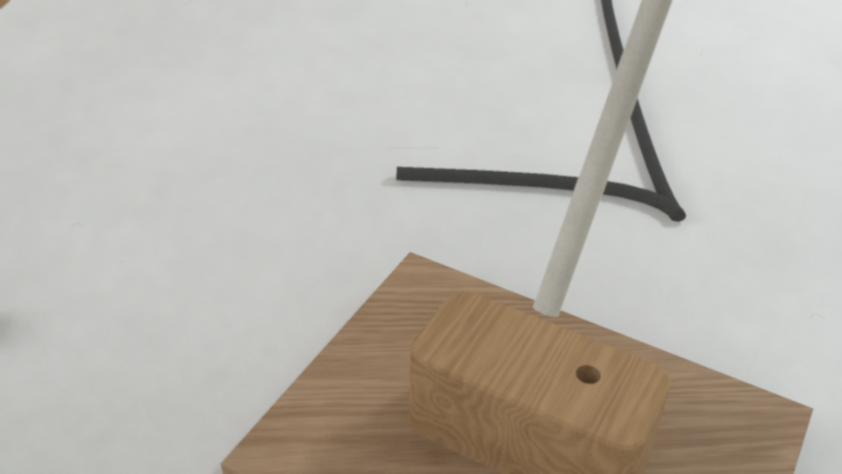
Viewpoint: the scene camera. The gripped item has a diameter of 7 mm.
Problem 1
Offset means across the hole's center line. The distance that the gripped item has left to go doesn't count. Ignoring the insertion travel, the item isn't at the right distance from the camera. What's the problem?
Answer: It's too close to the camera.
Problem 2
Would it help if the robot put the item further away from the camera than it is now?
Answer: Yes
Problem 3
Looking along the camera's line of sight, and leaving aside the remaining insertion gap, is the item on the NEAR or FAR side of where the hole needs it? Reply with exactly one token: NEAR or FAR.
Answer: NEAR
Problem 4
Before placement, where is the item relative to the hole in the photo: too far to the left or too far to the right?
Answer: It's too far to the left.
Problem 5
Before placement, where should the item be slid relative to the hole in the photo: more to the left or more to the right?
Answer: It should be slid more to the right.
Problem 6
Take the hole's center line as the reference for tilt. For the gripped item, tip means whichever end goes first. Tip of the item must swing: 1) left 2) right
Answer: 2
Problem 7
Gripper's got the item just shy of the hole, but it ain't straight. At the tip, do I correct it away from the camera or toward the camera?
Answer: Away
